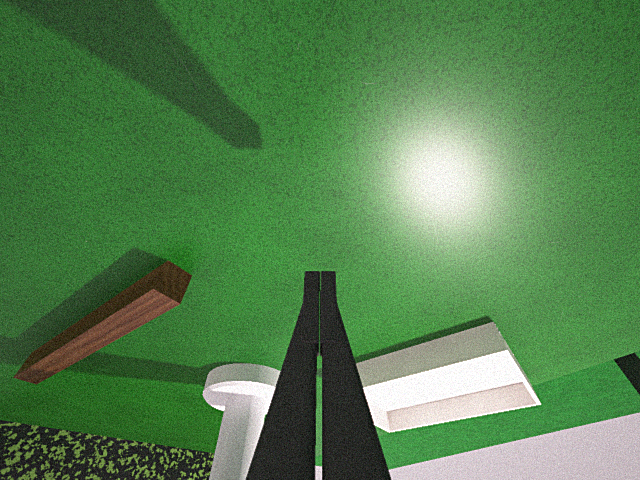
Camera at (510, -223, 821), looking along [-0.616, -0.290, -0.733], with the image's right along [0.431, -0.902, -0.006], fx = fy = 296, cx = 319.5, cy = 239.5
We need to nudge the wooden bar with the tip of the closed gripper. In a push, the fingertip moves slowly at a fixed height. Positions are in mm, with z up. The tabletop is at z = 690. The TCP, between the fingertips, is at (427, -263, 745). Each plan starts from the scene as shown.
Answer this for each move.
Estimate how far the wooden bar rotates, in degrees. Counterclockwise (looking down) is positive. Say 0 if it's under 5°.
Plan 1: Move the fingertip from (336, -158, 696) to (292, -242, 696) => -28
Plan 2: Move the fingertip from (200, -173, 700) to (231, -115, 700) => -23
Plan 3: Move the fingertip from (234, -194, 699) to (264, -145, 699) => 17
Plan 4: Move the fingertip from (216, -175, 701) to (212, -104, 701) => -21
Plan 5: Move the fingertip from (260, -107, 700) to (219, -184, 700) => 25
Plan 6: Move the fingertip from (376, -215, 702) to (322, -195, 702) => 0
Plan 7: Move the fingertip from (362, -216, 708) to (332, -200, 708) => 0
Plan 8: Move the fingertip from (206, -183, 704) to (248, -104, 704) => -31
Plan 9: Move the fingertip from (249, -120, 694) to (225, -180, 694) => 24
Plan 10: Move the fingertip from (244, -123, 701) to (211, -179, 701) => 27
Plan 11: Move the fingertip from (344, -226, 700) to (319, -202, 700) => 0
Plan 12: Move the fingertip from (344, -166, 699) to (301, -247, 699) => -27
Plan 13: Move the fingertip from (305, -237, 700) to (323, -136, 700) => 31
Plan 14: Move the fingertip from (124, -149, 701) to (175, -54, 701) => -26
